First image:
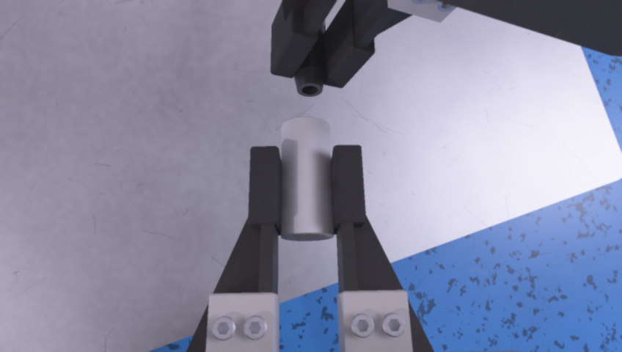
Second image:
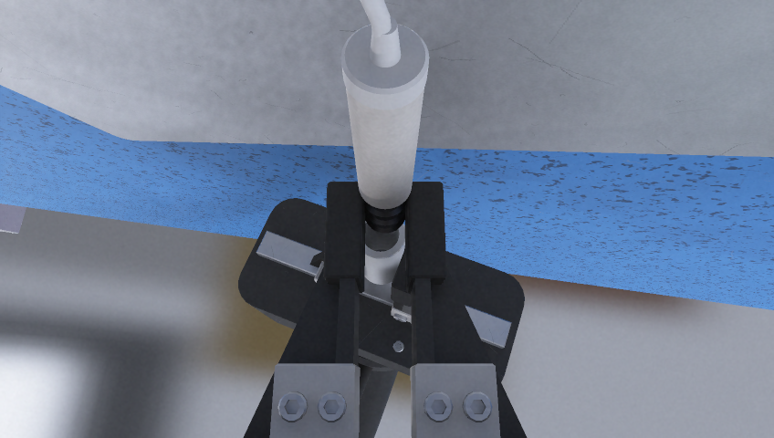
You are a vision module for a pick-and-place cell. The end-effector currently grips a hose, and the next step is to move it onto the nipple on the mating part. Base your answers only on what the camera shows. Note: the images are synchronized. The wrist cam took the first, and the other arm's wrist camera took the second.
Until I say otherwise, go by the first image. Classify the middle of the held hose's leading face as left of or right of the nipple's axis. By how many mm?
Left, 1.7 mm
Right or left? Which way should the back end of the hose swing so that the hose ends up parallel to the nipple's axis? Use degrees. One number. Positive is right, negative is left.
0
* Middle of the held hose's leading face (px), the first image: (305, 127)
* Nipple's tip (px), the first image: (309, 90)
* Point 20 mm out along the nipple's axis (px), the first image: (310, 142)
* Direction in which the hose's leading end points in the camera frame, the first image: [-0.02, -0.95, 0.32]
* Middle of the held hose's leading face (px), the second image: (380, 233)
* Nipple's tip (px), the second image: (385, 220)
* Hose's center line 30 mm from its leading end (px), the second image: (381, 258)
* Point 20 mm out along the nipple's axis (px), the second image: (385, 241)
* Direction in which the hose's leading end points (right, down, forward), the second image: [0.00, -0.35, -0.94]
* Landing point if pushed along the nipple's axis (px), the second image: (380, 218)
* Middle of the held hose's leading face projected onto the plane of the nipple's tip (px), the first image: (305, 90)
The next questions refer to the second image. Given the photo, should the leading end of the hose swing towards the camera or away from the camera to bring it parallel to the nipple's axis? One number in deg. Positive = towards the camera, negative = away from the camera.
0
